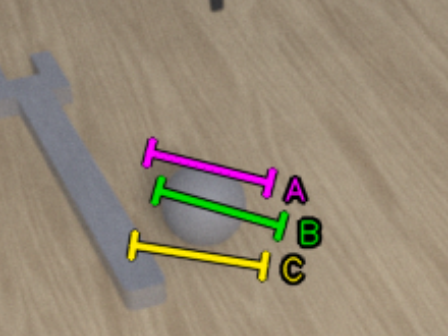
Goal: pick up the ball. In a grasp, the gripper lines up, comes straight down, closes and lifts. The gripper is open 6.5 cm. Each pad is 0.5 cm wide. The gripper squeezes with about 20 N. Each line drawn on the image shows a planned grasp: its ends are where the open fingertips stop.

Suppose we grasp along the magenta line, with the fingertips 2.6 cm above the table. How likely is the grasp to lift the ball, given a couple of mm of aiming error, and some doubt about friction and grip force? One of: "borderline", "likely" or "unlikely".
unlikely
